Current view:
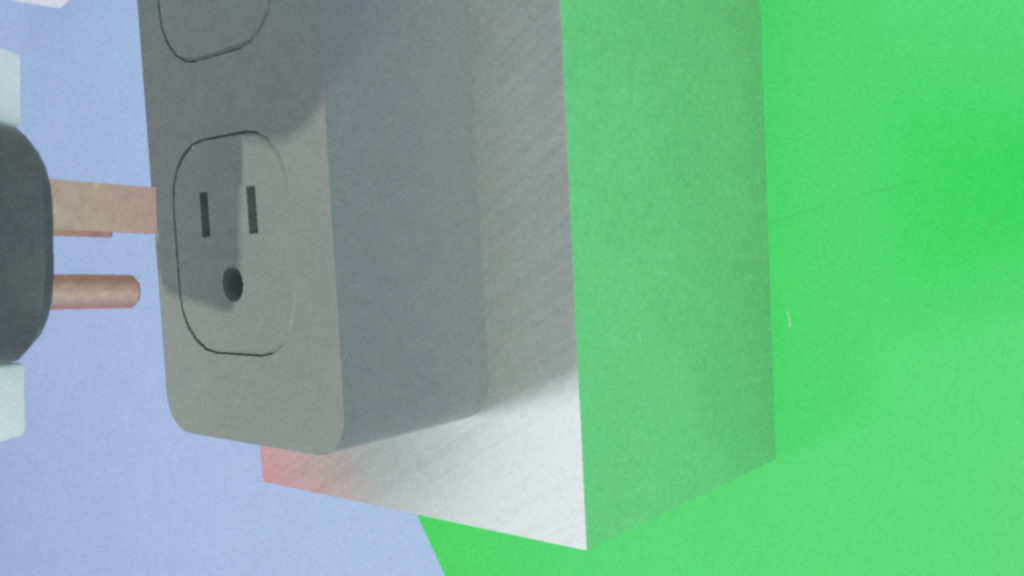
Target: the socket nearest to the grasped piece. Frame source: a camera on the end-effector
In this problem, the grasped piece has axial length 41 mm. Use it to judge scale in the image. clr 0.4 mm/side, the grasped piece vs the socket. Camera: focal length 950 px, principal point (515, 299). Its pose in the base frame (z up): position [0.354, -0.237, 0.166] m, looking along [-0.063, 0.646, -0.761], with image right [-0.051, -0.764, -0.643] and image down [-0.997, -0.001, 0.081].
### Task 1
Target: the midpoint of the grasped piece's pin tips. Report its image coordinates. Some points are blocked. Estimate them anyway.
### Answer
(133, 249)
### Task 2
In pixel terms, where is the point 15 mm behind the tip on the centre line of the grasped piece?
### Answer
(23, 246)
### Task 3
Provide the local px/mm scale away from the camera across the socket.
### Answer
3.7
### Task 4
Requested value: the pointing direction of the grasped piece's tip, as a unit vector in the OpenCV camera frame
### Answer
[0.64, -0.01, 0.77]
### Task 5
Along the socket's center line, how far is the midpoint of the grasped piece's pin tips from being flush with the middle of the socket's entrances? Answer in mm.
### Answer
15.1 mm
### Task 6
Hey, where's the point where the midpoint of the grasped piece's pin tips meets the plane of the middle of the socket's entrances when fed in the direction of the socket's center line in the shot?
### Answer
(226, 245)
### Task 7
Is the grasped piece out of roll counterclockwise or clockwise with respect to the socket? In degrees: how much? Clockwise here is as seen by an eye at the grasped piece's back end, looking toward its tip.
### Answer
0 degrees
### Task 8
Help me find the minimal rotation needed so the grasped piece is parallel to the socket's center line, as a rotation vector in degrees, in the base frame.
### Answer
[0, -4, 0]
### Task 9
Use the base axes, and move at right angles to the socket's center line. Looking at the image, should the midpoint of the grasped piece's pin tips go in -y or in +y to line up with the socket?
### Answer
-y
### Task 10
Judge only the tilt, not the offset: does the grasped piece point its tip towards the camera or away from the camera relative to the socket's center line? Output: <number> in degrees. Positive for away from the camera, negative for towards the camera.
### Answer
0
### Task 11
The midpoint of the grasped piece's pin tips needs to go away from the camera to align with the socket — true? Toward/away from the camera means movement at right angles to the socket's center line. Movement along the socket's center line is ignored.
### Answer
No
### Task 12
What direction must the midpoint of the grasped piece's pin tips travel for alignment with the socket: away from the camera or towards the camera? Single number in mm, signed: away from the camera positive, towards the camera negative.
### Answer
-1.0
